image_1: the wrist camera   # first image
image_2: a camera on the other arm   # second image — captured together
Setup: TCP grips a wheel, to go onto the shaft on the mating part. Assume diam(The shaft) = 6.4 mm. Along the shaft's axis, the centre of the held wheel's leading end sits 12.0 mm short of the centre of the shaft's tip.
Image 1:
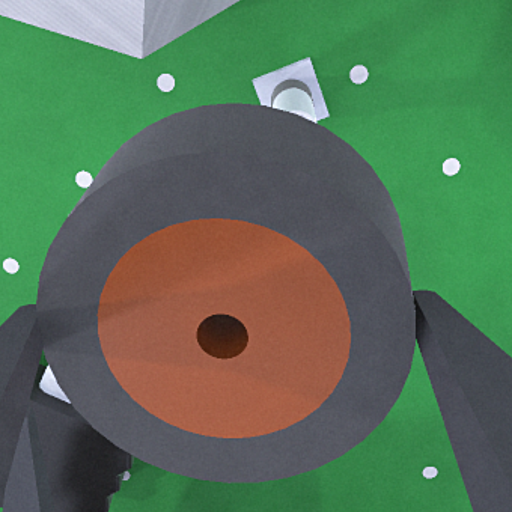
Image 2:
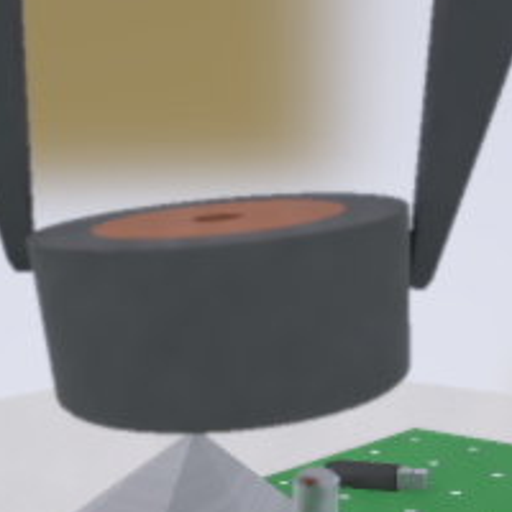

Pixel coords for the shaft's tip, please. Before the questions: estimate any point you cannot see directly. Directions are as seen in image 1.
x=312, y=250
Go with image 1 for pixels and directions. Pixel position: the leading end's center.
x=239, y=264
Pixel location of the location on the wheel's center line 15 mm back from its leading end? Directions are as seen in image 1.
x=227, y=314
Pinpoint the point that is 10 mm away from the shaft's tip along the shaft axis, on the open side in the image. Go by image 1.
x=316, y=278
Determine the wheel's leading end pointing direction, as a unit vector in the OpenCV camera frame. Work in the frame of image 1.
[0.11, -0.51, 0.85]
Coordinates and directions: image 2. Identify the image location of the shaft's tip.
x=316, y=472
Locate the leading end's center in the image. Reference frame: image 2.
x=233, y=380
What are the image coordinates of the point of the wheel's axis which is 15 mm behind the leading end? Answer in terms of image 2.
x=222, y=265
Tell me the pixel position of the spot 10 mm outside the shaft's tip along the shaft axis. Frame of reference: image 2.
x=319, y=402
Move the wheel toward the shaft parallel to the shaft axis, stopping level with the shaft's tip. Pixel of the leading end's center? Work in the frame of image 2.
x=234, y=464
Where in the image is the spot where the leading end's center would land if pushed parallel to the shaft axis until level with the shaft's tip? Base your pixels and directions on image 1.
x=240, y=231
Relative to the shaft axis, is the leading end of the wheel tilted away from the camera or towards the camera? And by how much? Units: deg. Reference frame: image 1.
0.7° away
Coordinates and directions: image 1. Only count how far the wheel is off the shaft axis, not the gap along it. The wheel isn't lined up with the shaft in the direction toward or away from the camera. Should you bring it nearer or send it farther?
Farther
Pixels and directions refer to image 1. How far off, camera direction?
4.1 mm too close to the camera.
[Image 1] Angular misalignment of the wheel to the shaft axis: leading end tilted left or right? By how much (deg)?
5.0° right
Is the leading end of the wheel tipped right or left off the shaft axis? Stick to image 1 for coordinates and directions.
right
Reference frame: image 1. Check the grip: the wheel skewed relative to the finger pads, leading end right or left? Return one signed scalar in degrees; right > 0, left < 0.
7.2
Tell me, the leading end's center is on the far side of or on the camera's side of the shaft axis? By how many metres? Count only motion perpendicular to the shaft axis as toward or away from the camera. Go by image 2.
0.0030 m to the far side
